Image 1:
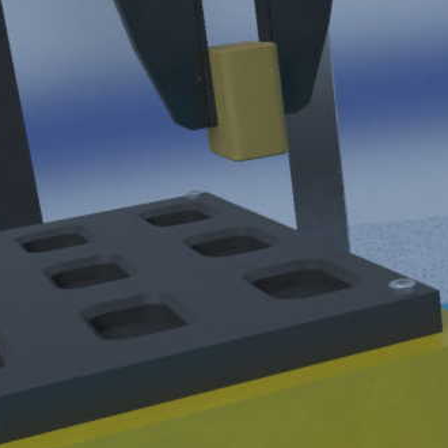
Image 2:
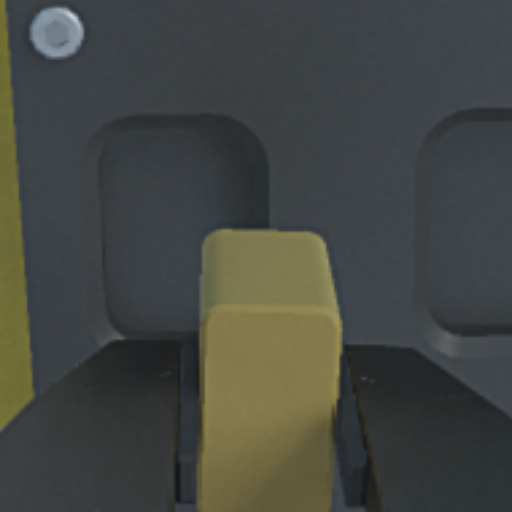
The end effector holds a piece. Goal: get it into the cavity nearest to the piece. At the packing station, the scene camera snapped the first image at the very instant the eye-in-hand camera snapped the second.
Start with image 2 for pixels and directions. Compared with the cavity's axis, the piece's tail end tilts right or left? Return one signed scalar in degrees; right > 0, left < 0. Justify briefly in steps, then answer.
Leading end at [260, 329]
20 mm back along its center line: [266, 409]
If it were straight, that would be at [266, 409]
The difference has a component of 0.0 px right
At about 11.27 px/mm, that's 0.0 / 11.27 = 0.0 mm
Its tail end leans asin(0.0 / 20) = 0° that way
=> 0
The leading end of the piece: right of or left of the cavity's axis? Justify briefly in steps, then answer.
Leading end at [260, 329], cavity at [176, 243]
Gap along the axis ≈ 29.9 mm
Pushed straight in, it lands at [254, 238]
Its miss has a component of 77.3 px right
Scale that way ≈ 8.63 px/mm
Offset = 77.3 / 8.63 = 9.0 mm
=> Right
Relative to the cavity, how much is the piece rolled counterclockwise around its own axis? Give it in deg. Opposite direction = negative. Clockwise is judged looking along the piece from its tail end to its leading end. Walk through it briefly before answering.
Across its leading end, its midline runs from [204, 327] to [316, 330]
Matched to the cavity, that would run from [204, 330] to [316, 328]
So it's rolled about 3° clockwise
=> -3
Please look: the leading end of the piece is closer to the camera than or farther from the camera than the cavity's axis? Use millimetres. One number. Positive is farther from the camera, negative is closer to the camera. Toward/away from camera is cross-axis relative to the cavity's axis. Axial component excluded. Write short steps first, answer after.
Image 2: leading end at [260, 329], cavity at [176, 243]
Image 1: leading end at [248, 152], cavity at [301, 277]
Let g be the gap along the axis, d the offset away from image 2's camera, and s the offset to the right in image 2
s ≈ 9.0 mm
In image 2 it looks 8.0 mm out along the axis: 0.31 g + 0.95 d - 0.07 s = 8.0
In image 1 it looks 27.8 mm out along the axis: 0.96 g + 0.25 d - 0.09 s = 27.8
Solving: g = 30.0 mm, d = -0.7 mm
=> -0.7
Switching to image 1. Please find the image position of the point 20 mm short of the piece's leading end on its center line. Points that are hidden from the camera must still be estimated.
[236, 56]
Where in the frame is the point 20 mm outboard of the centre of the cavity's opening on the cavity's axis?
[291, 190]
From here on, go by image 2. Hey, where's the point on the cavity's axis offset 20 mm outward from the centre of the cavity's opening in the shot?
[173, 301]
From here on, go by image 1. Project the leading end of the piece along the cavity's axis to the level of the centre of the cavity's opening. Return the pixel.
[264, 286]
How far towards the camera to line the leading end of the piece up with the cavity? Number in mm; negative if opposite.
-3.5
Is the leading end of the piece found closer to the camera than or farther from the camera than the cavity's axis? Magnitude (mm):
Closer, 3.5 mm
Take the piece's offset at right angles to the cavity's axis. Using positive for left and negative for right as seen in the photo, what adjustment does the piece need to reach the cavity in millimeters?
-8.3 mm
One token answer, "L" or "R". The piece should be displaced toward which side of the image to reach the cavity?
R
